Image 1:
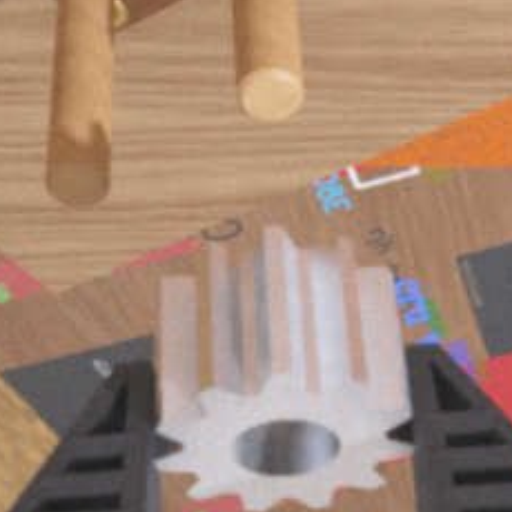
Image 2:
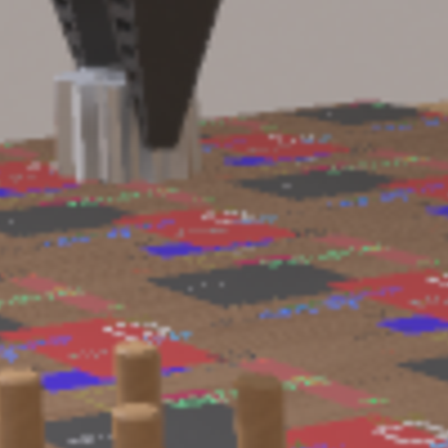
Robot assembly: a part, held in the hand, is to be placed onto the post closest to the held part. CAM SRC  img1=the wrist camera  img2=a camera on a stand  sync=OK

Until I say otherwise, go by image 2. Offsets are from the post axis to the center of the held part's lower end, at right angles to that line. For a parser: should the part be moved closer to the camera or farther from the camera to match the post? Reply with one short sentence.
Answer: It should be moved farther from the camera.
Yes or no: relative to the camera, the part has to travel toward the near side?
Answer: No
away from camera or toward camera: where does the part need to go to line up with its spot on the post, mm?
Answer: away from camera, 1 mm
